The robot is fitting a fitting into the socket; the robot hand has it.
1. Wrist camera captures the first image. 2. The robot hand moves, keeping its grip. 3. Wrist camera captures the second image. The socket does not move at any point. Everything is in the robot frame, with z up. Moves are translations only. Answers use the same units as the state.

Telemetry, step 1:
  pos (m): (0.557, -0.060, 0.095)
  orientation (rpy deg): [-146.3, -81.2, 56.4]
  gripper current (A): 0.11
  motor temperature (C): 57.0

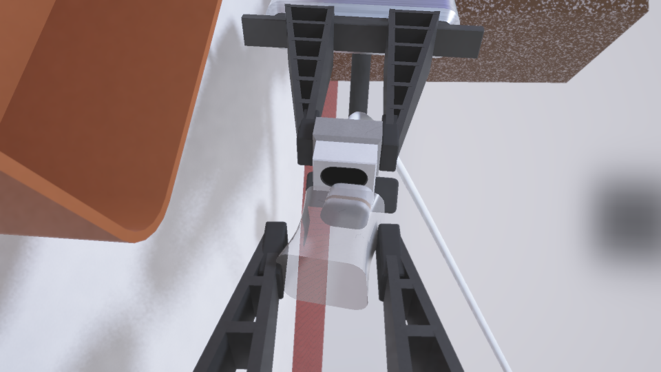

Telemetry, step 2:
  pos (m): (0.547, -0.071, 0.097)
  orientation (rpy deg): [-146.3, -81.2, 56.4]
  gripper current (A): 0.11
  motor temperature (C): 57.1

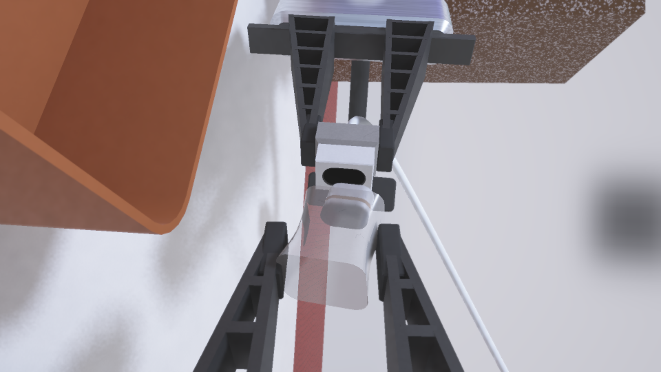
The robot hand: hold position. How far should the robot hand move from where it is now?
(0.000, 0.000, 0.000)

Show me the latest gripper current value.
0.11 A

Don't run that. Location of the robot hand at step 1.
(0.557, -0.060, 0.095)

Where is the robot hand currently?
(0.547, -0.071, 0.097)
